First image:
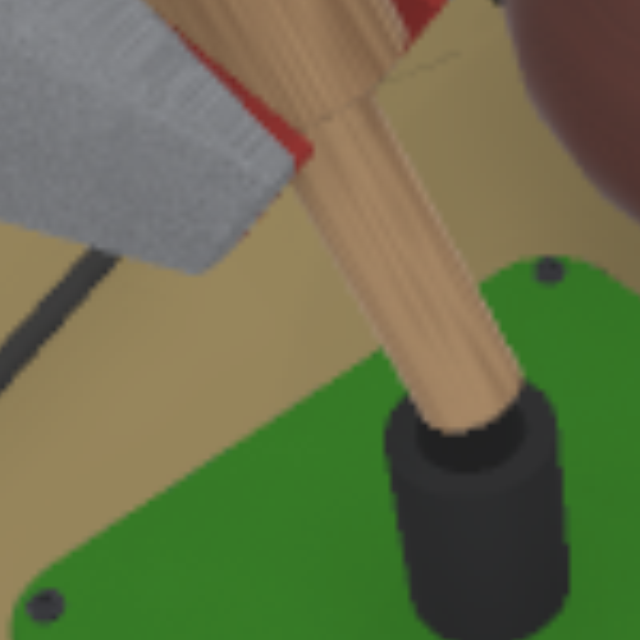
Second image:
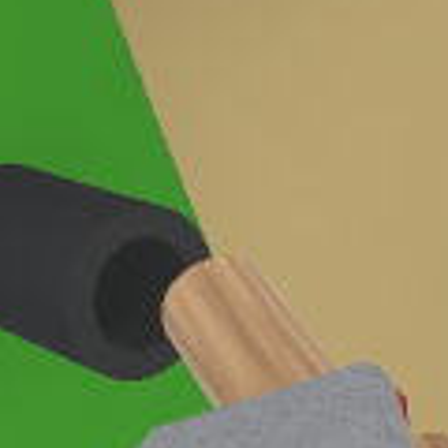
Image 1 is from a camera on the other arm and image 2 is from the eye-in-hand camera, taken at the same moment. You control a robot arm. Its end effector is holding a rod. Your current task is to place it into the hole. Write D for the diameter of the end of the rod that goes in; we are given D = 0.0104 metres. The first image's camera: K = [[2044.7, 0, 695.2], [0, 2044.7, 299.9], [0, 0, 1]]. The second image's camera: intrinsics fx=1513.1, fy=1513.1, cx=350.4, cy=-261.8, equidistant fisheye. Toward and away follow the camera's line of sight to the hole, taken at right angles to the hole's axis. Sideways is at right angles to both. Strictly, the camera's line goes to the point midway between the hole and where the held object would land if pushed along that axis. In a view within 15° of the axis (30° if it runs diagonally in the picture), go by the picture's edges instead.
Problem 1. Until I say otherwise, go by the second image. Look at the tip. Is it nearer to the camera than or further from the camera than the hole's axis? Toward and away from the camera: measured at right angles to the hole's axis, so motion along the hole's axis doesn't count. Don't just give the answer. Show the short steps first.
The second image: tip at [211, 298], hole at [142, 293]
The first image: tip at [478, 404], hole at [470, 430]
Let g be the gap along the axis, d the offset away from the second image's camera, and s the offset downward in the second image
s ≈ -1.7 mm
In the second image it looks 6.1 mm out along the axis: 0.64 g + 0.77 d + 0.01 s = 6.1
In the first image it looks 2.5 mm out along the axis: 0.68 g - 0.71 d + 0.18 s = 2.5
Solving: g = 6.6 mm, d = 2.4 mm
Final answer: further

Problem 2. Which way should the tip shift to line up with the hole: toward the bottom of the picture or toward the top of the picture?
down

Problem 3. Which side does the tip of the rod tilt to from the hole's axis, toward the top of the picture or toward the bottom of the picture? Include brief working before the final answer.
Tip at [211, 298]
10 mm back along its center line: [251, 356]
If it were straight, that would be at [284, 322]
The difference has a component of 42.1 px toward the bottom of the picture
At about 11.27 px/mm, that's 42.1 / 11.27 = 3.7 mm
Its tail end leans asin(3.7 / 10) = 22° that way, so its tip points toward the top of the picture
Final answer: up

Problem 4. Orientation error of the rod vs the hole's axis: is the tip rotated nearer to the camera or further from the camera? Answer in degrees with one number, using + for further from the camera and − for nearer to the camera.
10
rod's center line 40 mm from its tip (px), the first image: [284, 53]
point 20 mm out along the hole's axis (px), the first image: [452, 285]
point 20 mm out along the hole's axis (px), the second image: [286, 343]
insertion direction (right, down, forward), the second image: [-0.71, 0.06, 0.71]
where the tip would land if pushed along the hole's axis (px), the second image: [166, 283]
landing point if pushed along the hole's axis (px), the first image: [483, 450]

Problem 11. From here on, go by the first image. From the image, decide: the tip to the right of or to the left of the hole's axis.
right

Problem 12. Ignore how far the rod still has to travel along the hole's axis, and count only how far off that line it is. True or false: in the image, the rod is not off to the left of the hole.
True
